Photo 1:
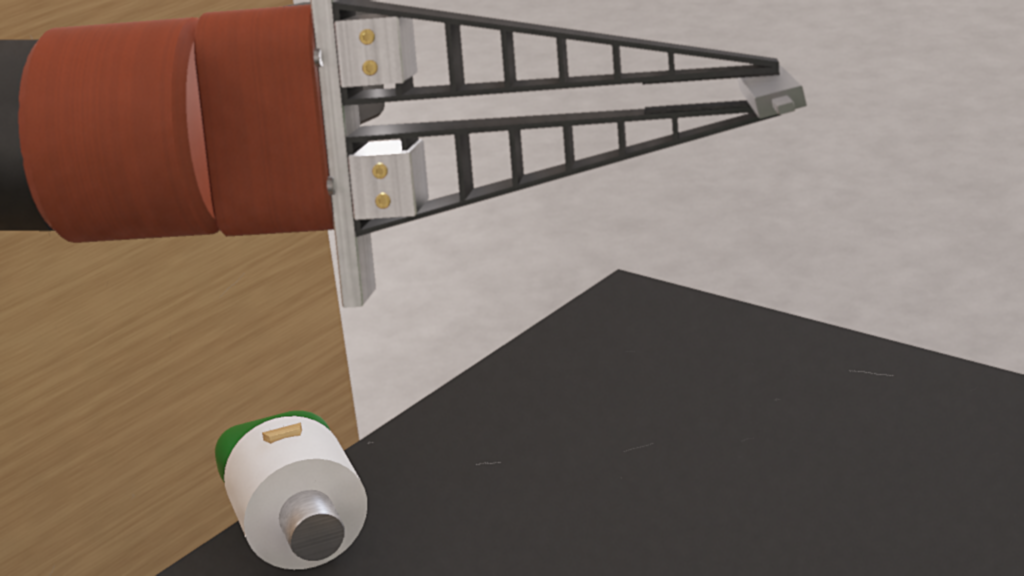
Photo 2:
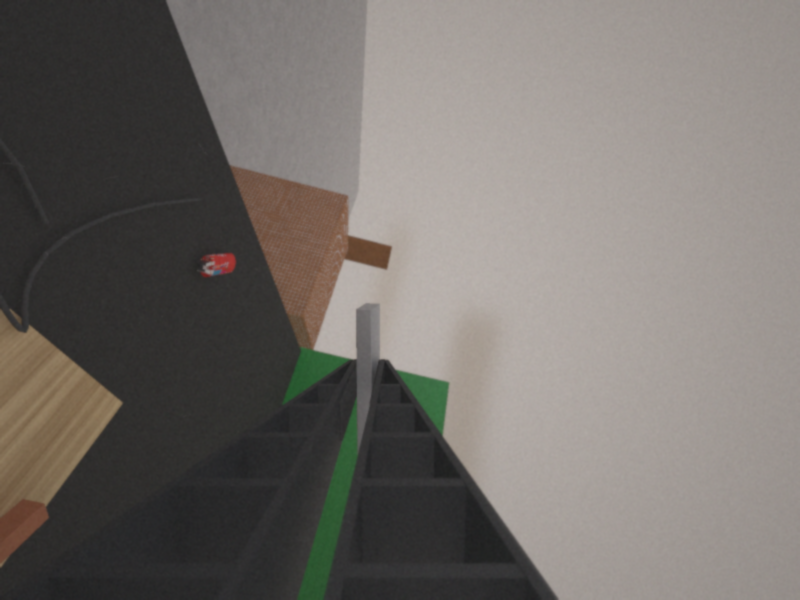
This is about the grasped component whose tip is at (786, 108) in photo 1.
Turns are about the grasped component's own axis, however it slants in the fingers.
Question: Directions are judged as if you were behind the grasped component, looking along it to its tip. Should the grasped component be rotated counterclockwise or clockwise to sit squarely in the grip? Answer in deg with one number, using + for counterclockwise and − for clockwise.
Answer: +10.7
